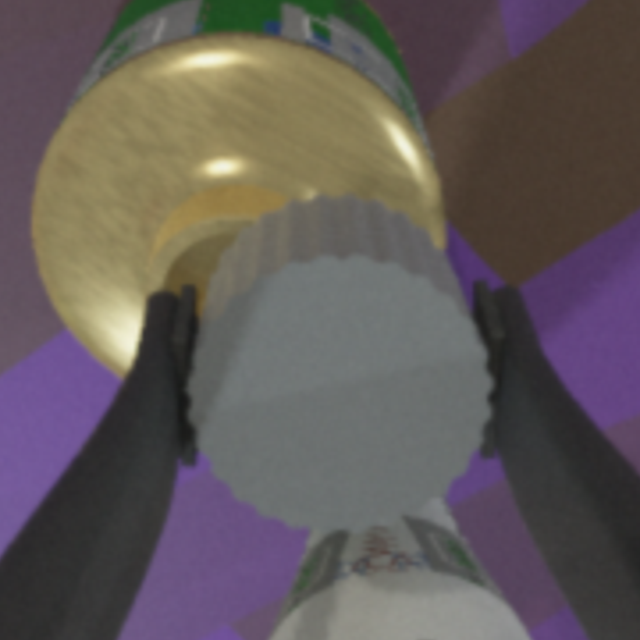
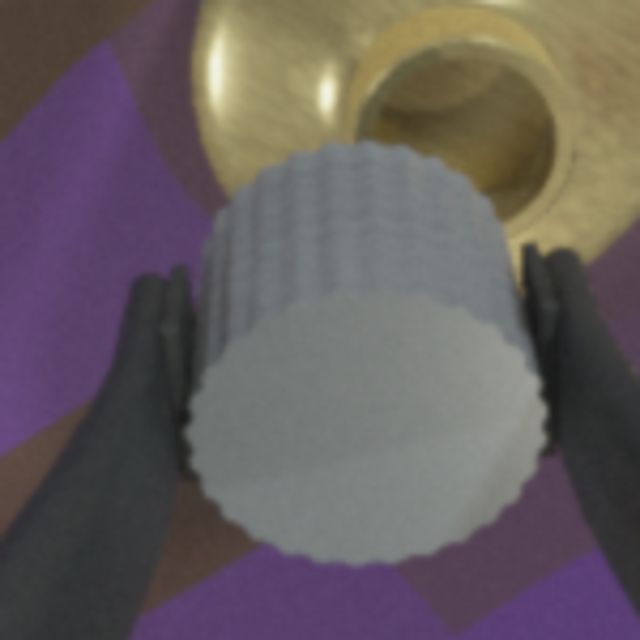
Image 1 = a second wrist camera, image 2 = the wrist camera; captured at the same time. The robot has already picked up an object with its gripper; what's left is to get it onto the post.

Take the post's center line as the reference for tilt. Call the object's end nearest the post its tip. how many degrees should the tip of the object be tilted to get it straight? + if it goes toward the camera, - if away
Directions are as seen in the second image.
-7°
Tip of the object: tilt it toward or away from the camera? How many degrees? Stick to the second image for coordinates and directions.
Away, 7°
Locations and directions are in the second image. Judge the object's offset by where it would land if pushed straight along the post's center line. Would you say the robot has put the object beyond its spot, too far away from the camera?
Yes
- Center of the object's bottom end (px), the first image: [334, 318]
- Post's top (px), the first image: [237, 302]
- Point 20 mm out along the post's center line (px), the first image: [231, 366]
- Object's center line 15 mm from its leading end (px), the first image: [337, 359]
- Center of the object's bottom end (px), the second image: [357, 278]
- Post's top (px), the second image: [464, 148]
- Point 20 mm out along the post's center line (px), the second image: [481, 215]
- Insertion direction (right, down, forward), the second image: [-0.08, -0.49, 0.87]
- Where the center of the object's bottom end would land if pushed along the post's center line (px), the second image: [352, 207]
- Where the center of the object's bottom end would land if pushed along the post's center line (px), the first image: [330, 259]
